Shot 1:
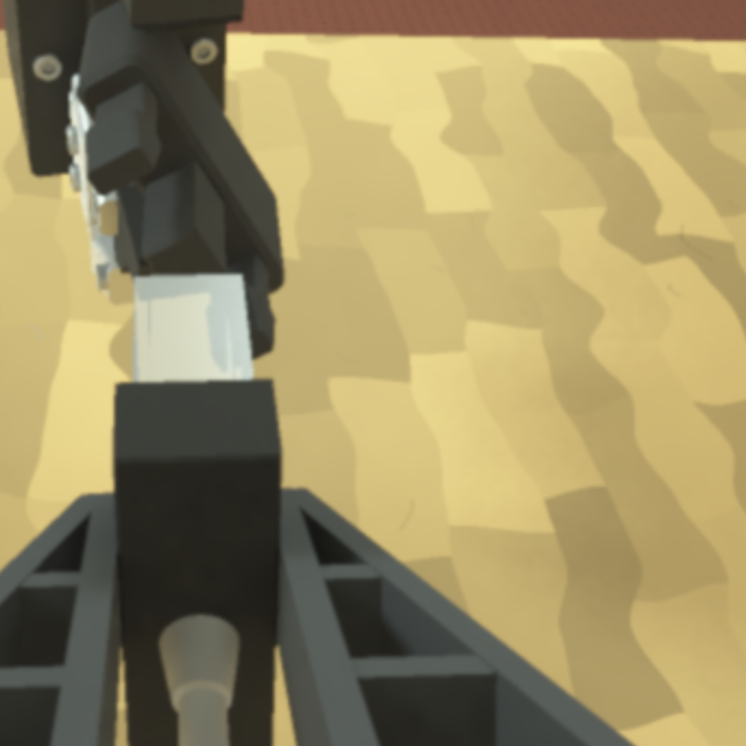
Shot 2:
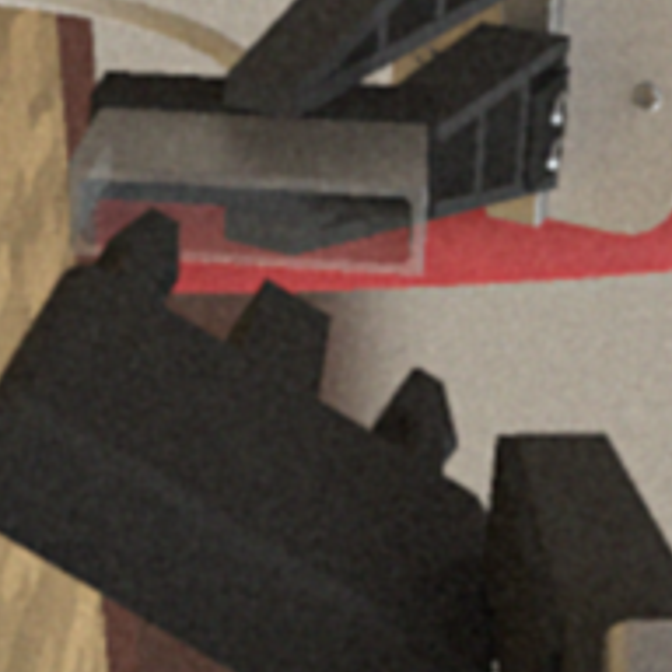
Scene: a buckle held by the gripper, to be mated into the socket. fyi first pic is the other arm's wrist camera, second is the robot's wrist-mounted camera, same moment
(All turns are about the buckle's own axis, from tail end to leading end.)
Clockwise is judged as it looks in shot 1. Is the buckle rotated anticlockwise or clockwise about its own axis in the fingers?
Anticlockwise
